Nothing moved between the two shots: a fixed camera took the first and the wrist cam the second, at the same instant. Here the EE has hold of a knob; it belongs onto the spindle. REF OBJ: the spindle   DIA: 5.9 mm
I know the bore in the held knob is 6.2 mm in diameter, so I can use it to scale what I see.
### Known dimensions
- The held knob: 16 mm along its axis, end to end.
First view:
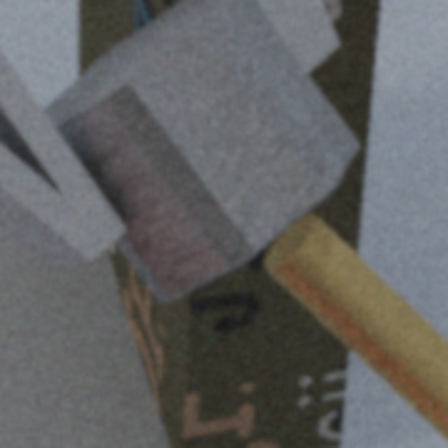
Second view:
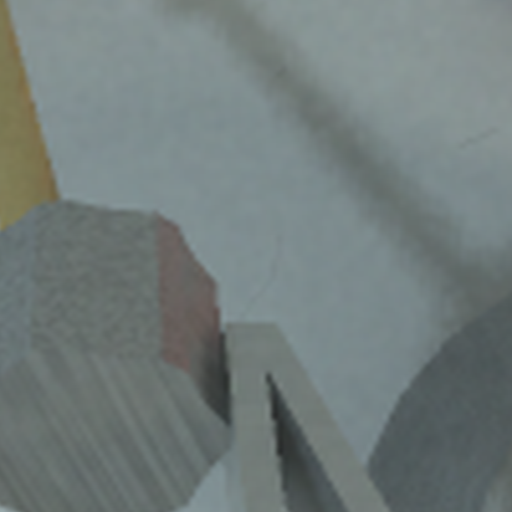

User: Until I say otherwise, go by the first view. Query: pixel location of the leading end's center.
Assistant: [256, 221]

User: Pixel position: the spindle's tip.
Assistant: [290, 241]

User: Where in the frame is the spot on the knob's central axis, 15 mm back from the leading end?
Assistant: [142, 68]

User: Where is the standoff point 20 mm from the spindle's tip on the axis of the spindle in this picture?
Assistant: [111, 71]

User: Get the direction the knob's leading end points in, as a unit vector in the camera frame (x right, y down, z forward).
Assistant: [0.60, 0.80, 0.07]

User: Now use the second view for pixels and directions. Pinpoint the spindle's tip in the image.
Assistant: [50, 295]

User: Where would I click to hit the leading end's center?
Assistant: [85, 293]

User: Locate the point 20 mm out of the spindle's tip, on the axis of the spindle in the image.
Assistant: [96, 472]

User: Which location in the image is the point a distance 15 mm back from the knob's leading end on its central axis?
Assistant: [85, 432]

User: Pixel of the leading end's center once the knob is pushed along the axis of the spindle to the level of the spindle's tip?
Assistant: [76, 258]

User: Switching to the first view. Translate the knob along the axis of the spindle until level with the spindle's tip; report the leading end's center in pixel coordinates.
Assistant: [295, 258]

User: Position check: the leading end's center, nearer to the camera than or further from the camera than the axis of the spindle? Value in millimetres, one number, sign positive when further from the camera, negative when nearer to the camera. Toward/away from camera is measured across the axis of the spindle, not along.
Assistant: -4

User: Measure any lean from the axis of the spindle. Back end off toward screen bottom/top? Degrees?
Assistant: Toward screen top, 10°

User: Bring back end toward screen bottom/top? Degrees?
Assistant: Toward screen bottom, 10°

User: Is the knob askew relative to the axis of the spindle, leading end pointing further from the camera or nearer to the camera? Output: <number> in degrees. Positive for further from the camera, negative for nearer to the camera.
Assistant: -4

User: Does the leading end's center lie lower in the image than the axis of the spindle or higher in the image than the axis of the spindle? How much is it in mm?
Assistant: lower, 1 mm

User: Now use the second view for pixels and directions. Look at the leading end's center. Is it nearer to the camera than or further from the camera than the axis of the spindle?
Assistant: nearer

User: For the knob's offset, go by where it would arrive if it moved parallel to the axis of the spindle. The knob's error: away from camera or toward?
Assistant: Toward the camera.
